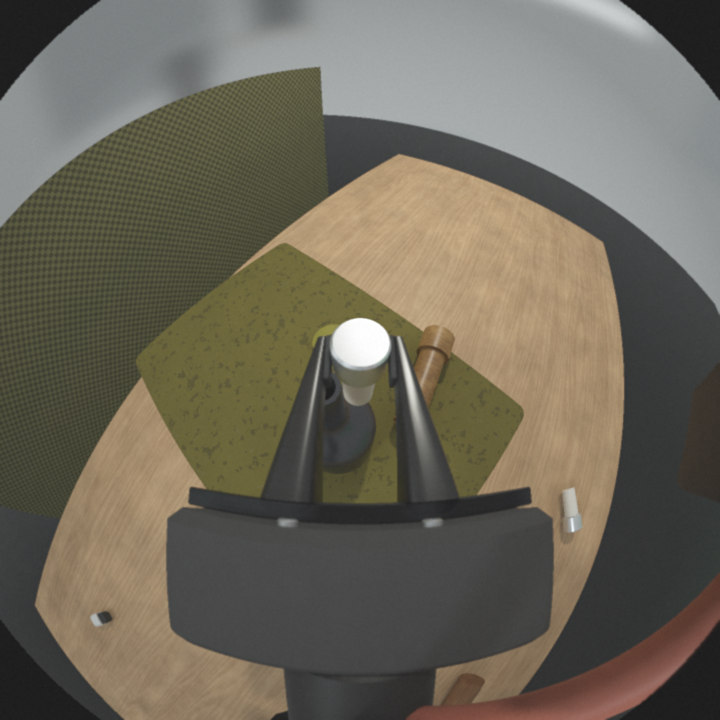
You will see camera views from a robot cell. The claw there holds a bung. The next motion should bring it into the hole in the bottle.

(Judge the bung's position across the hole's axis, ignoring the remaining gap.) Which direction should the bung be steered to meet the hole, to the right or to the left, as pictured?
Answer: It should be steered to the left.
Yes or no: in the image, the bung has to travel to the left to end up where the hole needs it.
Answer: Yes
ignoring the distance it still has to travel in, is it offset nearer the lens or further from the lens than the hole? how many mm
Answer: nearer the lens, 7.7 mm
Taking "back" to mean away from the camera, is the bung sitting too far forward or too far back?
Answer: too far forward
